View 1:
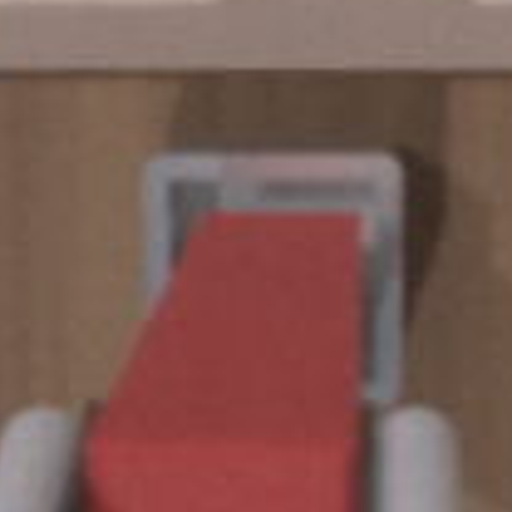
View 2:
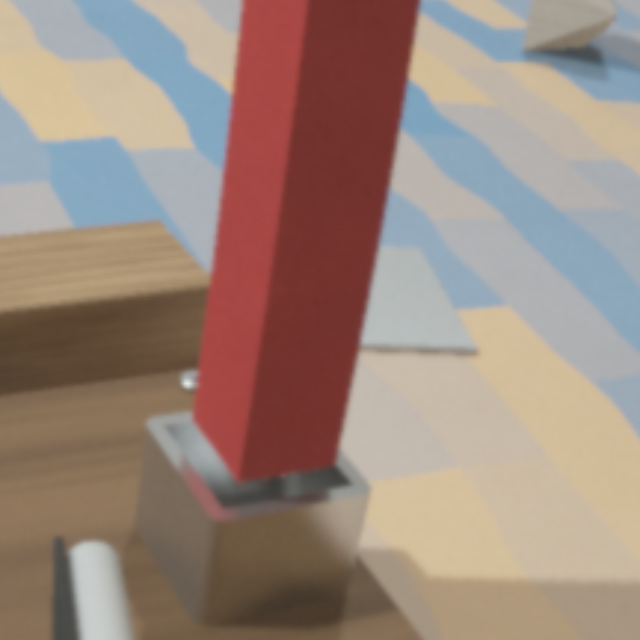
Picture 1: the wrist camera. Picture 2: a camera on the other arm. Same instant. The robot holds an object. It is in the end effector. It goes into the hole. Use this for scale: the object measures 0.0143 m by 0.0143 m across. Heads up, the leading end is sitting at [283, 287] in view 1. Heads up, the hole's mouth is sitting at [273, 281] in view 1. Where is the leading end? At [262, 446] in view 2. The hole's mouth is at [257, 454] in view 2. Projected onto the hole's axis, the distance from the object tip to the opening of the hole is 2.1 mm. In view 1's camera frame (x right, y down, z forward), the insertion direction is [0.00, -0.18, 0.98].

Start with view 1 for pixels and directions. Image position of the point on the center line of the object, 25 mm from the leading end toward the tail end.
[271, 345]
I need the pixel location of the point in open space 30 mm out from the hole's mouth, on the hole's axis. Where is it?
[253, 351]
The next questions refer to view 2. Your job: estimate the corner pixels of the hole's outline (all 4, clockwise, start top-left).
[163, 425], [288, 406], [353, 485], [222, 509]
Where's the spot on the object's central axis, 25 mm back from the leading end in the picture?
[290, 278]
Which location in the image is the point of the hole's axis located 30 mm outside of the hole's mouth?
[290, 253]
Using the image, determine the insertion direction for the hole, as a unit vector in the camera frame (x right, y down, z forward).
[-0.03, 0.81, 0.58]
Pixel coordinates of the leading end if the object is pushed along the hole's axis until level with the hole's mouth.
[260, 459]
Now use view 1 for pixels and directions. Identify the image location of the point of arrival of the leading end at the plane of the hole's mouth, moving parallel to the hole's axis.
[284, 283]
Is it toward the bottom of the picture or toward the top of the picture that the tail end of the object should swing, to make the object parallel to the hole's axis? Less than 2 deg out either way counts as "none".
none
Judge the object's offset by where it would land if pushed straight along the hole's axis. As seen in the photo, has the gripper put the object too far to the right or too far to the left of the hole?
It has put it too far to the right.
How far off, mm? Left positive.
-1 mm
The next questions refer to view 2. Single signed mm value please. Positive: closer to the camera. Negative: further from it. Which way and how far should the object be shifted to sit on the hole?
-1
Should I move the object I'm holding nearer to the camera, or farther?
I should move it farther.
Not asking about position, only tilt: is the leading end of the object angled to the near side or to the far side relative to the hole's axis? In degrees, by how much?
0 deg
